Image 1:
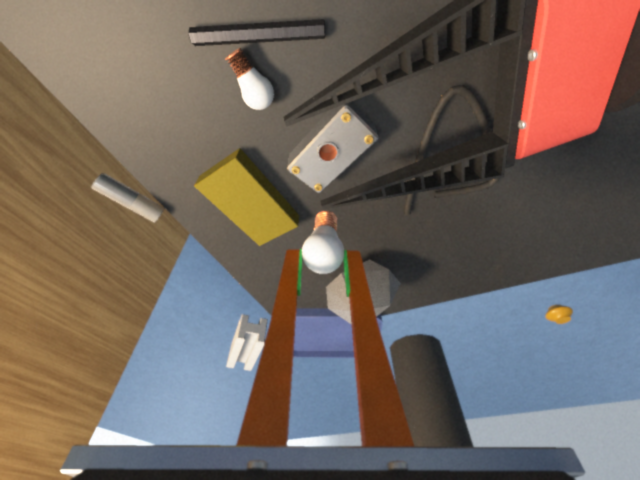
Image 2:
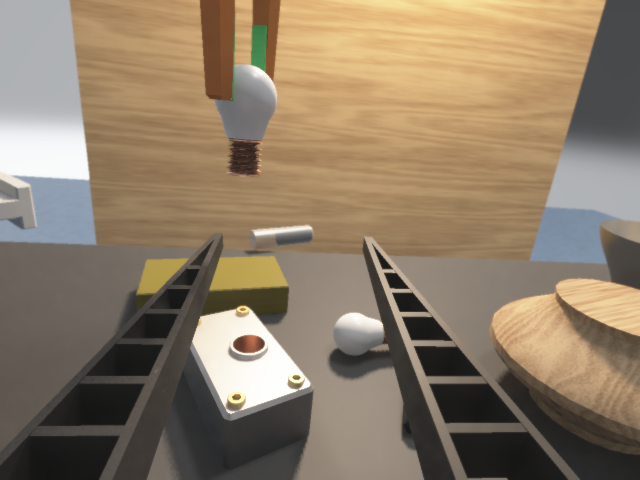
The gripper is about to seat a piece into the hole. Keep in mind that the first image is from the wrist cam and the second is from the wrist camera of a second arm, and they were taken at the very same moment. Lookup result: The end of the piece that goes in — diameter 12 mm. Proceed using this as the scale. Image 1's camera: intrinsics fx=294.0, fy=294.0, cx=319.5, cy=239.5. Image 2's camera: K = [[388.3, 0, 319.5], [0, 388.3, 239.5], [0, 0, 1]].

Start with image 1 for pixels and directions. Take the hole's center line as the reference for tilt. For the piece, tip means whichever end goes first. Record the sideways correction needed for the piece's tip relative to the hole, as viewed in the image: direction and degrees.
Left, 5°

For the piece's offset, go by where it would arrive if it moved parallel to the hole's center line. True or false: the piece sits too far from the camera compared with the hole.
True

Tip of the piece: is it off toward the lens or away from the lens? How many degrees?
Toward the lens, 2°

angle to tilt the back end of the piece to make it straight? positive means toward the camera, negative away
+2°

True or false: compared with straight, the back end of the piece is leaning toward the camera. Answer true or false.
false

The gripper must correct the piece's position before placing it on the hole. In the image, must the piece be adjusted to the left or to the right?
To the right

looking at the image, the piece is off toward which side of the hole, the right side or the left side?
the left side

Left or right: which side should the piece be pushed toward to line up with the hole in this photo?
right
